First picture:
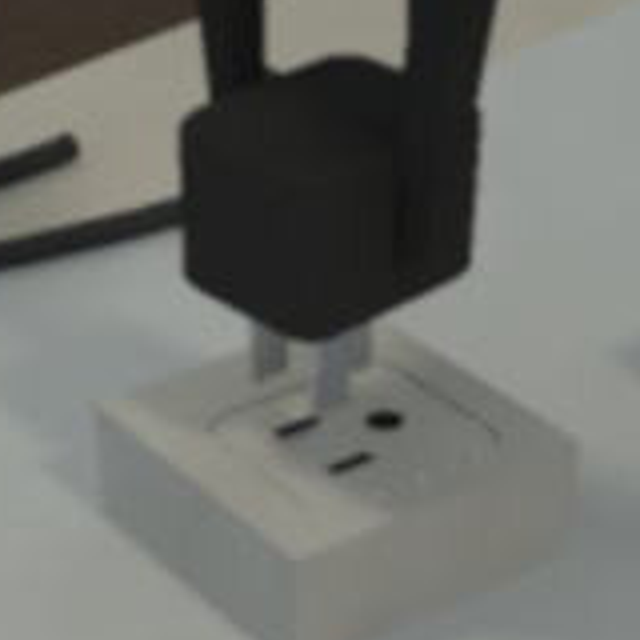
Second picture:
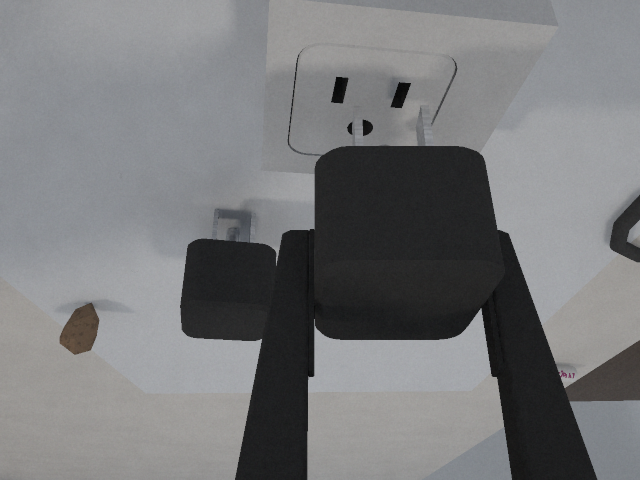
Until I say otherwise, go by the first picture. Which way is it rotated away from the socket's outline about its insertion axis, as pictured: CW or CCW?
CCW
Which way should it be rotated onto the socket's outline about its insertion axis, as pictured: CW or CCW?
CW
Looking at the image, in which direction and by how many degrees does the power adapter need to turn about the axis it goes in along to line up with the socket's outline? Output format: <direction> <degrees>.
clockwise 7
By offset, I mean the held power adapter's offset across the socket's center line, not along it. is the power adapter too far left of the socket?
yes
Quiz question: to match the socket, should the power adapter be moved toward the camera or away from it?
Toward it
